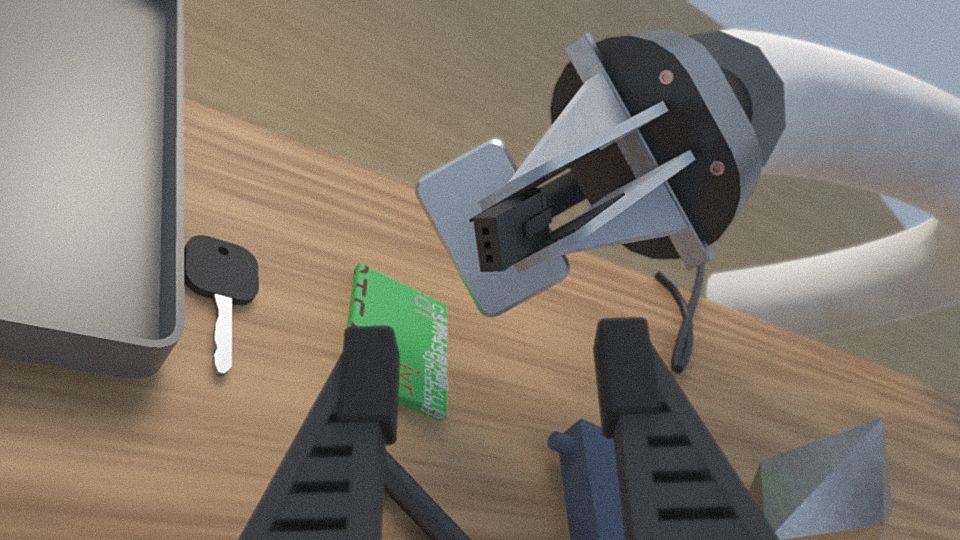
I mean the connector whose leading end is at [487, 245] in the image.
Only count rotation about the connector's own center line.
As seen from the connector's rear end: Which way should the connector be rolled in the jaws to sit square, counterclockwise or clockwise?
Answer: clockwise
